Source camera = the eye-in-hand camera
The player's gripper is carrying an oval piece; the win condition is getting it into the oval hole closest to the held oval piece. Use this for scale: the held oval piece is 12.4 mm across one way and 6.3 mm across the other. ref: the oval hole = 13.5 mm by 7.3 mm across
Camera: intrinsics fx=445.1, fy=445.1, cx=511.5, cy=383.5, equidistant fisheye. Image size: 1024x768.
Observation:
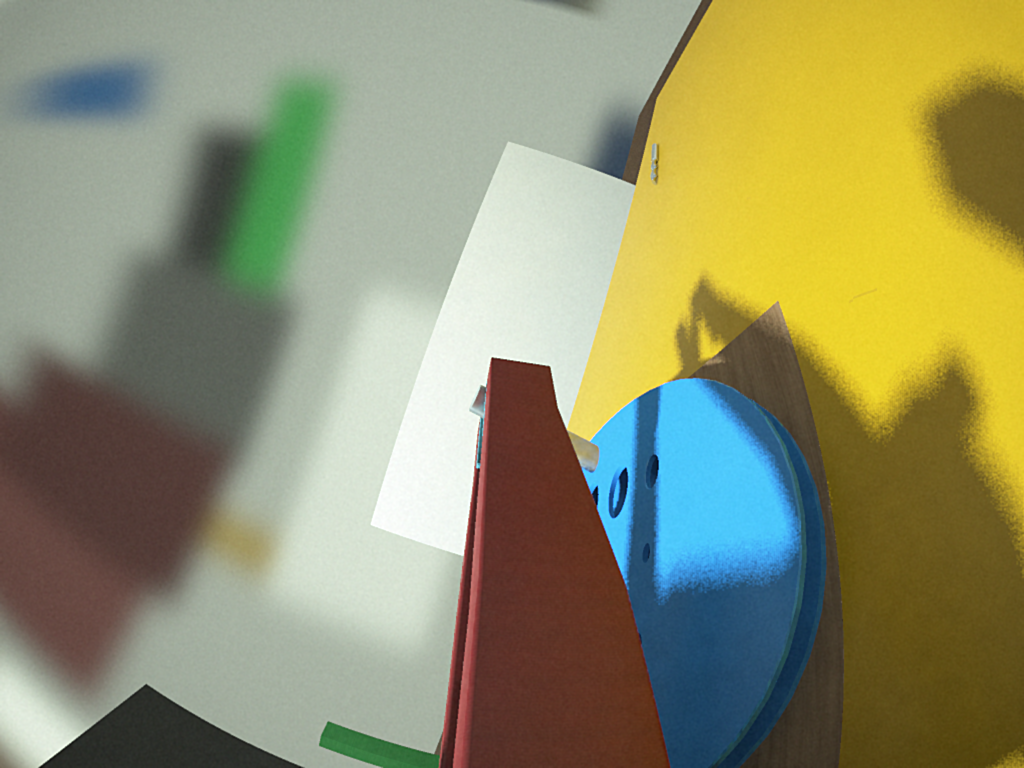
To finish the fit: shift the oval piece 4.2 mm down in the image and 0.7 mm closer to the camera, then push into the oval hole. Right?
No. That move goes the wrong way. Tilt the oval piece's rear end 3° down in the image and 3° closer to the camera, pivoting on its leading end. Roll it 17° clockwise, as seen from its rear end. Shift the oval piece 4.2 mm up in the image and 0.7 mm closer to the camera. Then guide it straight in.
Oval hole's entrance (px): [651, 470]
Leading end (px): [594, 458]
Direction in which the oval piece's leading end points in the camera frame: [0.87, 0.47, 0.15]
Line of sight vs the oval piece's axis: 68°
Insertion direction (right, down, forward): [0.89, 0.42, 0.19]
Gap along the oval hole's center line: 21.7 mm
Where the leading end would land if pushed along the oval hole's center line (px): [645, 481]
